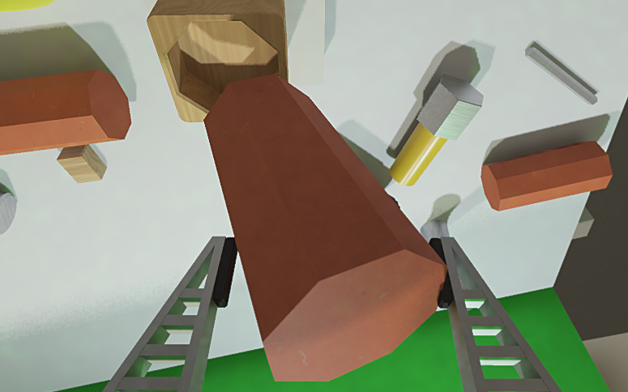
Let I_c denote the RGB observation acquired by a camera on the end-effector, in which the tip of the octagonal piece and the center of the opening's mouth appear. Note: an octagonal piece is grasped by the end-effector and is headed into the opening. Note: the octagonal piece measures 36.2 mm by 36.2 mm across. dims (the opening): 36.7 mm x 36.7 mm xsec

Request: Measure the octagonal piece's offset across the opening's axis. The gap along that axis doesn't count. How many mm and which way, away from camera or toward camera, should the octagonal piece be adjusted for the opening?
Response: 8.6 mm toward the camera.
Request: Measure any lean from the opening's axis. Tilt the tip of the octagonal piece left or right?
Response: Right
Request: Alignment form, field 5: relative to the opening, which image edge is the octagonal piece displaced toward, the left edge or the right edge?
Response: Right edge
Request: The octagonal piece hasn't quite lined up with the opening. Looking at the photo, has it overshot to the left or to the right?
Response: It has overshot to the right.
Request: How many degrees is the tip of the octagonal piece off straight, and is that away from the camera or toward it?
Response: 13°, away from the camera
